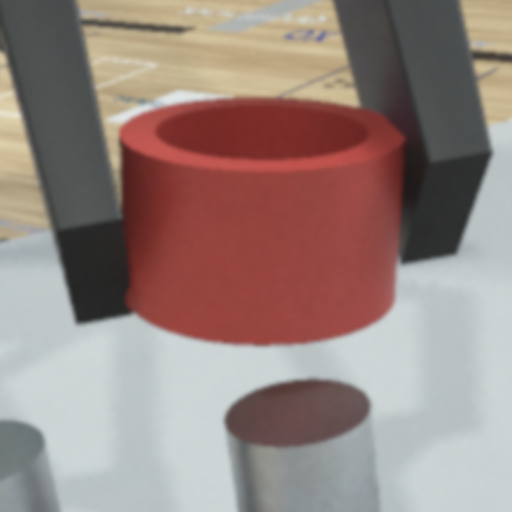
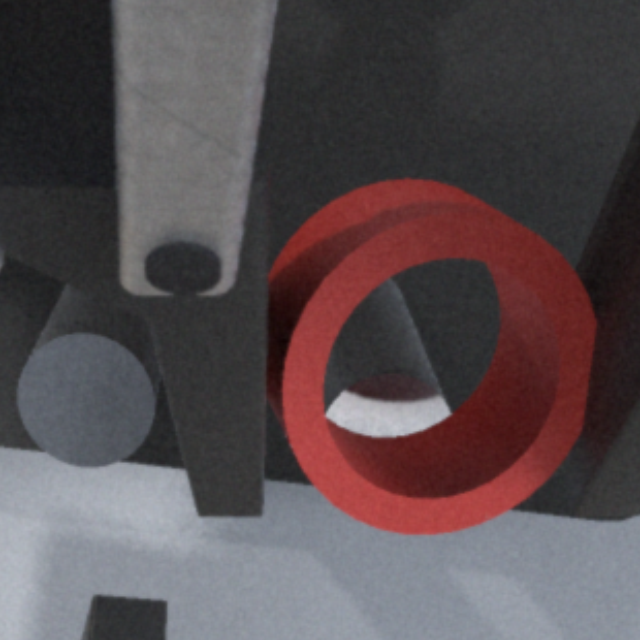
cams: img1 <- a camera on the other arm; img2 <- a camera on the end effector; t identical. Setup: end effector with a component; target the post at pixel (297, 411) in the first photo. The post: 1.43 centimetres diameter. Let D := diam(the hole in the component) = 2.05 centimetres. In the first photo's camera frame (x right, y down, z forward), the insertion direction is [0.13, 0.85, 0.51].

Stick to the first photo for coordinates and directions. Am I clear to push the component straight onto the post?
No. Swing the component's back end 8° left, pivoting on its leading end. Move the component 2.2 mm right and 13.0 mm towards the camera. Then guide it straight on.
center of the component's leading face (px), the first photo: (259, 295)
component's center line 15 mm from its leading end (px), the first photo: (261, 147)
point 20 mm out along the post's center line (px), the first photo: (272, 212)
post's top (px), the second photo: (386, 440)
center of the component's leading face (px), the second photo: (396, 332)
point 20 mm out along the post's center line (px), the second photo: (406, 515)
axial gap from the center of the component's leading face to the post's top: 7.0 mm
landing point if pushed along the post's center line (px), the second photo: (389, 313)
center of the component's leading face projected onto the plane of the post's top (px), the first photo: (267, 358)
